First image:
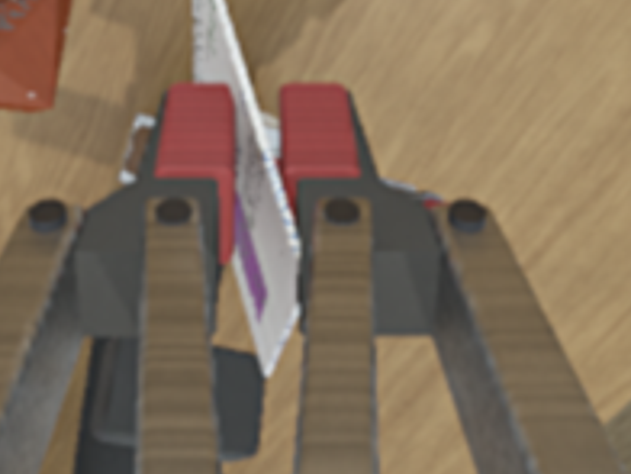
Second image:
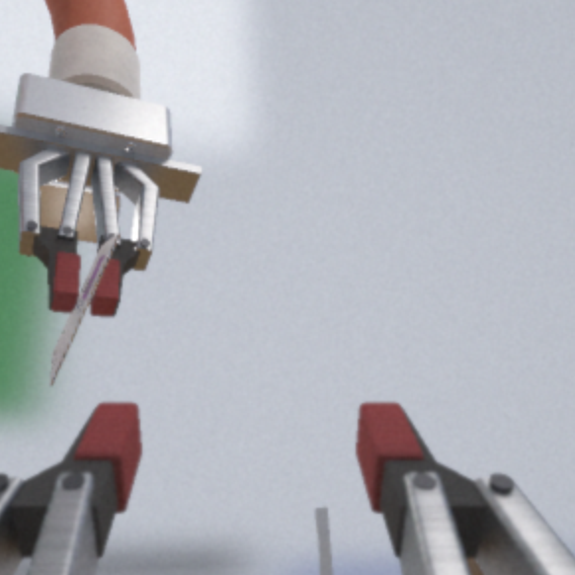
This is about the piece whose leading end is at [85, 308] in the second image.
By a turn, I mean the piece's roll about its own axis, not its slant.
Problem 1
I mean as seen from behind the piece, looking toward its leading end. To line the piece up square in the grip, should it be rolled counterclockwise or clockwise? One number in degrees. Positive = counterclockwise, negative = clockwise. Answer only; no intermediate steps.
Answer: -17
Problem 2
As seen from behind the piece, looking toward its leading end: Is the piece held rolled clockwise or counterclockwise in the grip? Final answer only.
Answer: Counterclockwise
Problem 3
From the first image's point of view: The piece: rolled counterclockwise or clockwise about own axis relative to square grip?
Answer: Counterclockwise
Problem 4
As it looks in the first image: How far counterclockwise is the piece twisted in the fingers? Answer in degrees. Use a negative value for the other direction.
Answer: 17
